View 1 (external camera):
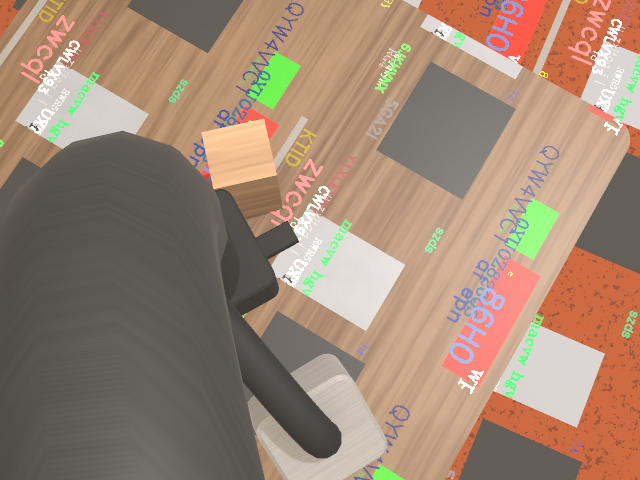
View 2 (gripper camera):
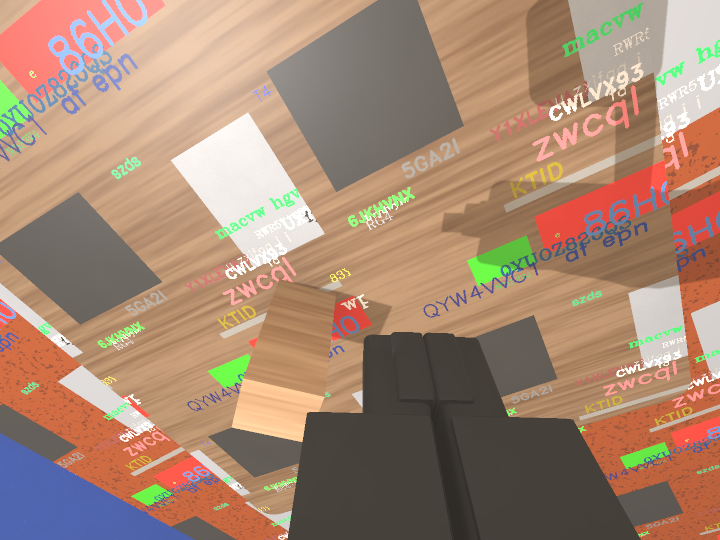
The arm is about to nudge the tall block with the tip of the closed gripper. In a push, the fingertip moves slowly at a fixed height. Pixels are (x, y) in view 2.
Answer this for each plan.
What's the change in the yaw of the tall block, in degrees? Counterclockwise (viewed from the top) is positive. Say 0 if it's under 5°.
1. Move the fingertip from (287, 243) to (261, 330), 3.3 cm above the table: 17
